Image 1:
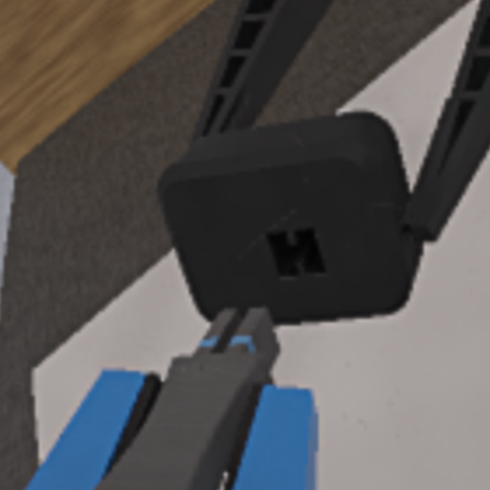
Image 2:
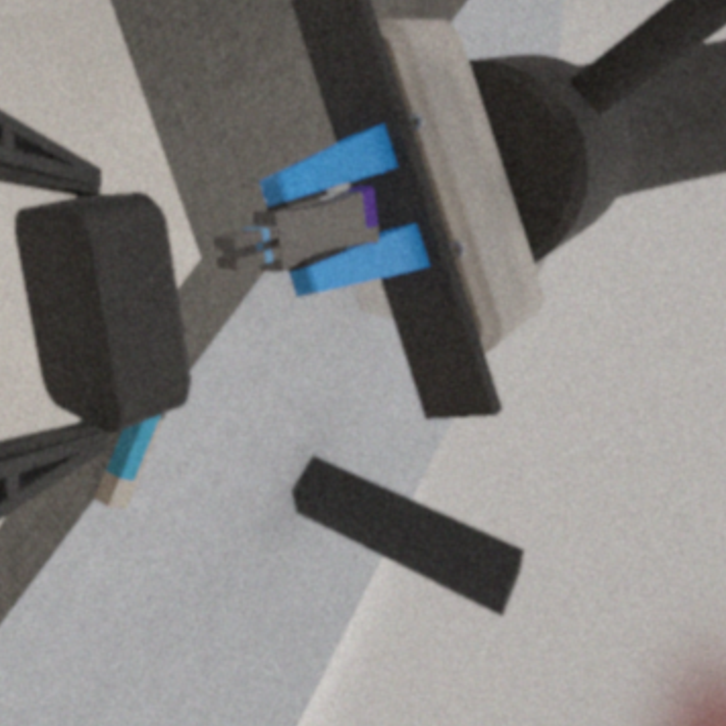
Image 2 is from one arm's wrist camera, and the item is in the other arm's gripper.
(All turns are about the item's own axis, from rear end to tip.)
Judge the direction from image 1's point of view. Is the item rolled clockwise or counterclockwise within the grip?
counterclockwise
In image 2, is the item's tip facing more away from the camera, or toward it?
toward
